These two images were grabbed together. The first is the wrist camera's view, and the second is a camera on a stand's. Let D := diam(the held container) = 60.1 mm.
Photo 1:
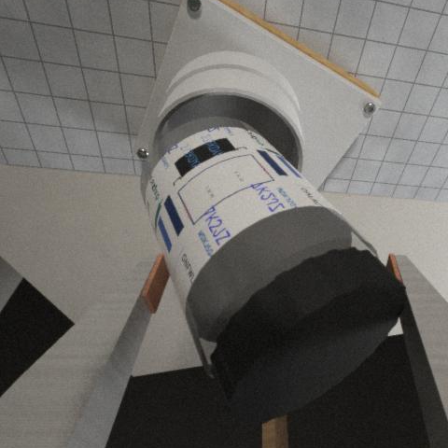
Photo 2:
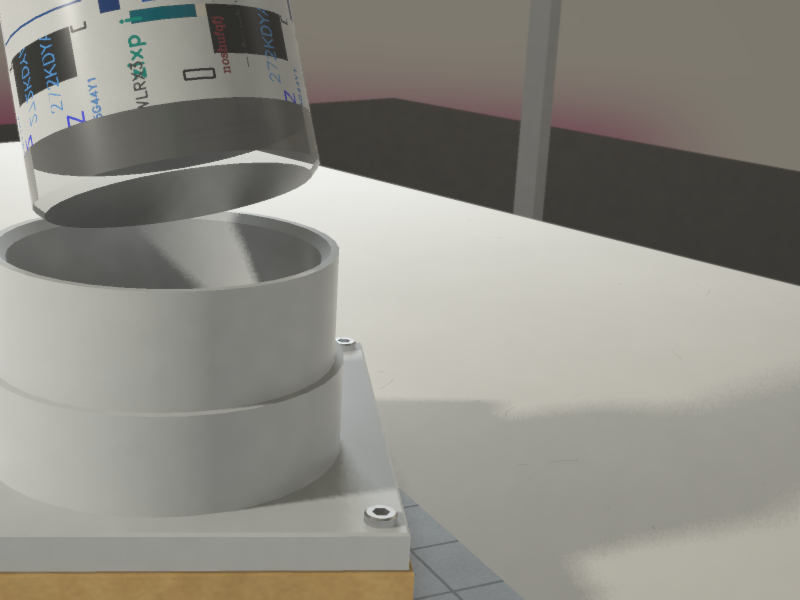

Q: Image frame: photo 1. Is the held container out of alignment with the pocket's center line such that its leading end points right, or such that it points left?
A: Left
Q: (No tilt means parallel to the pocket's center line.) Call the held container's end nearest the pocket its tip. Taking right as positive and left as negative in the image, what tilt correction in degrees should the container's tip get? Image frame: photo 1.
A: 24.1°
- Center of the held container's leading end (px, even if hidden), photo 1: x=210, y=177
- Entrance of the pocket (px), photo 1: x=230, y=163
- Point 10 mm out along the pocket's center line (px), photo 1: x=229, y=175
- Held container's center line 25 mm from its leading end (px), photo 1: x=231, y=208
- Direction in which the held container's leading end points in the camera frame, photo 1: [-0.51, -0.57, 0.65]
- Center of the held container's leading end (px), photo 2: x=180, y=197
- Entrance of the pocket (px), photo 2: x=166, y=243
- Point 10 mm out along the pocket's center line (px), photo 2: x=167, y=198
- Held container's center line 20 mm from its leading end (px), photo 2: x=164, y=105
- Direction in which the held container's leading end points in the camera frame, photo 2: [0.19, 0.98, -0.08]
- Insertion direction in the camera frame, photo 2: [-0.05, 0.96, 0.28]
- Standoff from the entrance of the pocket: 11.9 mm
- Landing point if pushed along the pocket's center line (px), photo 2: x=180, y=252
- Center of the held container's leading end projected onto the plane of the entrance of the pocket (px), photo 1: x=213, y=163
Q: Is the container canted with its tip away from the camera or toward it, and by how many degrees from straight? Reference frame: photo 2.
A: Tip toward the camera, 22.7°
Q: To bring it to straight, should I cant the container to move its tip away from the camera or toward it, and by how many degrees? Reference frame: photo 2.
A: Tip away from the camera, 22.7°
